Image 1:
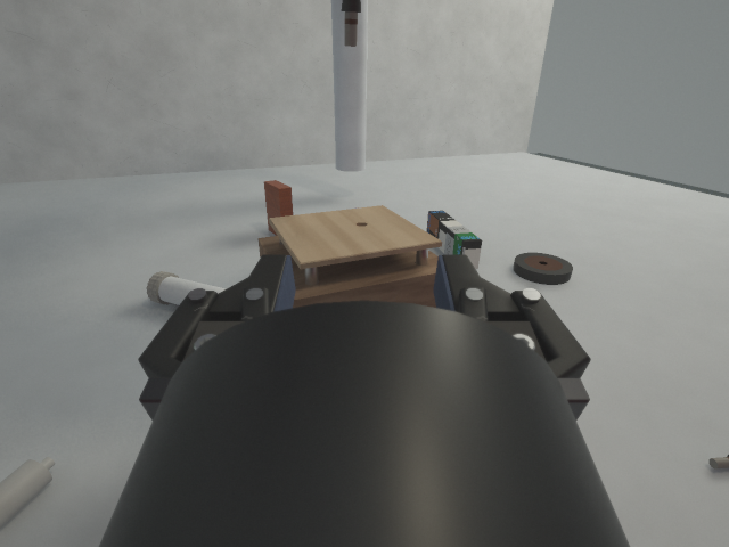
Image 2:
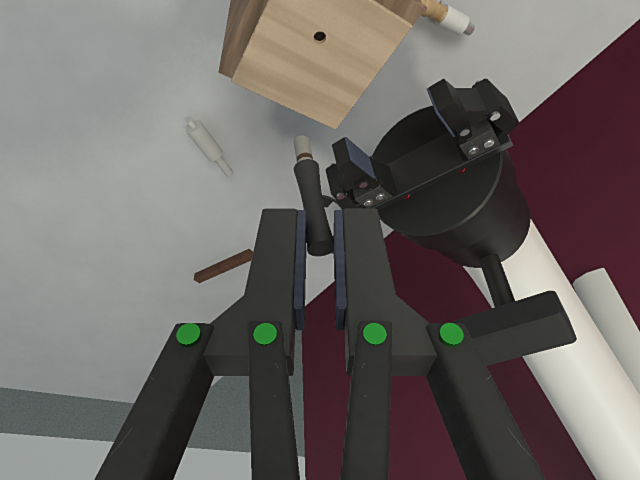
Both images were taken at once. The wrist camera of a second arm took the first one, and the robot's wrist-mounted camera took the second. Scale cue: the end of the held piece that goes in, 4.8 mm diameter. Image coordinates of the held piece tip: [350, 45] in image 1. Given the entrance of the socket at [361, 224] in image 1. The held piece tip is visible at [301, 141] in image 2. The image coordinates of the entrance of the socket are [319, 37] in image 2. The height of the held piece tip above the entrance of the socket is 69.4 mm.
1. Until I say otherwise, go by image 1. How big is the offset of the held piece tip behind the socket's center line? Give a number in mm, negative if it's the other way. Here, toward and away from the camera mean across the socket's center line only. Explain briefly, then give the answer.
Image 1: tip at [350, 45], socket at [361, 224]
Image 2: tip at [301, 141], socket at [319, 37]
Let g be the gap along the axis, d the offset away from image 1's camera, and s the offset to the right in image 1
s ≈ -4.9 mm
In image 1 it looks 68.5 mm out along the axis: 0.95 g + 0.32 d = 68.5
In image 2 it looks 27.5 mm out along the axis: 0.46 g - 0.76 d - 0.47 s = 27.5
Solving: g = 69.2 mm, d = 8.7 mm
So: 8.7
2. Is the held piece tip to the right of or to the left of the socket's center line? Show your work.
Tip at [350, 45], socket at [361, 224]
Gap along the axis ≈ 69.4 mm
Pushed straight in, it lands at [350, 218]
Its miss has a component of 10.8 px to the left
Scale that way ≈ 2.21 px/mm
Offset = 10.8 / 2.21 = 4.9 mm
So: Left
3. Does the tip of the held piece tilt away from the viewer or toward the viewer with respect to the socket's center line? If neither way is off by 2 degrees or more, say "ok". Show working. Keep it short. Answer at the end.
If it were straight, the held piece would be seen about 94° from end-on
It's seen about 86° from end-on
Its tail end leans 94 - 86 = 8° toward the viewer, so its tip points away from the viewer
So: Away
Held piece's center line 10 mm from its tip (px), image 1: [351, 15]
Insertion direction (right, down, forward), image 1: [-0.01, 0.90, 0.43]
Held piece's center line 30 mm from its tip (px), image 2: [316, 221]
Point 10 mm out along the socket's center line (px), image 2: [321, 50]
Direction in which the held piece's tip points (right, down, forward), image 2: [-0.16, -0.83, 0.53]
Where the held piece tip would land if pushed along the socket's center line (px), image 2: [297, 28]
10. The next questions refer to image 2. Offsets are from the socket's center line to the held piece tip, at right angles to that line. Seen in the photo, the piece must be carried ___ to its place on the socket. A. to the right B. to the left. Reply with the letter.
A
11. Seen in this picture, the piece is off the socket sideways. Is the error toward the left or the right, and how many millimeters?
Toward the left, 9.0 mm
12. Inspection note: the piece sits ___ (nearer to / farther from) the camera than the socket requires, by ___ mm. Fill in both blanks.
Nearer to, 4.4 mm
